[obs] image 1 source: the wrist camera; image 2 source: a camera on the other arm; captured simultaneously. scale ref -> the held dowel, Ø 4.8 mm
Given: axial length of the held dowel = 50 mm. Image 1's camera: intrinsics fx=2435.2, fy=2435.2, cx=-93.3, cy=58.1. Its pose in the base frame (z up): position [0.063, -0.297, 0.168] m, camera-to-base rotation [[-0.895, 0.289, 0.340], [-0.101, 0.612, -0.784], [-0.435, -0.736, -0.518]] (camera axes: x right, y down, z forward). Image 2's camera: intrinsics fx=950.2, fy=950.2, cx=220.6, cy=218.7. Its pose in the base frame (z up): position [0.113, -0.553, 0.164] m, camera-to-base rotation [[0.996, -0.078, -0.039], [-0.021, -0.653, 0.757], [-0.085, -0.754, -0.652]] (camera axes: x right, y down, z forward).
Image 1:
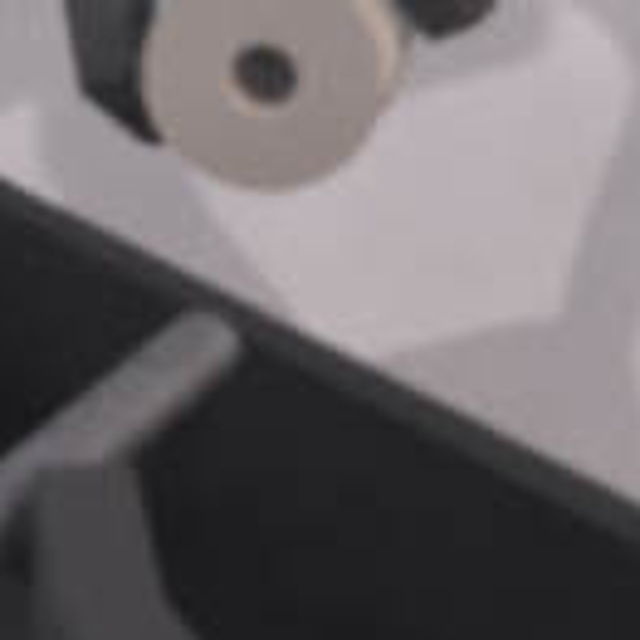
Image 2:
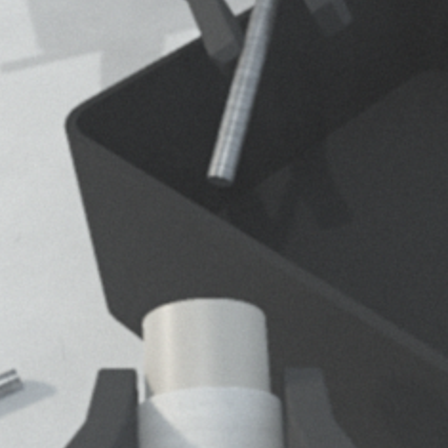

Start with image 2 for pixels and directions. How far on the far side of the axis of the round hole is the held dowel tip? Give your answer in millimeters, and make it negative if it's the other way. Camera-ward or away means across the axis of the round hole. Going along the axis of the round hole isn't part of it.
9.1
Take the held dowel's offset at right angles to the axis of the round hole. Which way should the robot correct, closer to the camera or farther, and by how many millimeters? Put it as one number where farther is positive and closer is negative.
-9.1 mm
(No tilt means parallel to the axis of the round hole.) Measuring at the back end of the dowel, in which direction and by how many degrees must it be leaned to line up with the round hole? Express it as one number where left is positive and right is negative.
+17°
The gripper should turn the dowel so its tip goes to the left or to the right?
So the tip goes to the right.
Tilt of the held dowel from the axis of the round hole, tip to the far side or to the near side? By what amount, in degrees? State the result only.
far side, 6°
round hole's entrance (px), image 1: [262, 78]
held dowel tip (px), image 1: [206, 344]
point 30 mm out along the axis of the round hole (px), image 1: [206, 207]
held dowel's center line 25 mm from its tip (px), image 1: [23, 495]
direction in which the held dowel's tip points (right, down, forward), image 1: [0.54, -0.28, 0.79]
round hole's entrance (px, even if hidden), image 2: [204, 321]
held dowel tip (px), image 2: [219, 181]
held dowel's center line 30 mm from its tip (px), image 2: [257, 40]
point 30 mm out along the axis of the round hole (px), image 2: [196, 158]
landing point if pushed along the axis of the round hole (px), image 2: [229, 339]
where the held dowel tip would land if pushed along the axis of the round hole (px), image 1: [261, 196]
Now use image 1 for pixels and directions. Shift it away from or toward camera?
Toward
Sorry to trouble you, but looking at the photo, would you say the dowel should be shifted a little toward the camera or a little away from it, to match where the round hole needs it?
toward
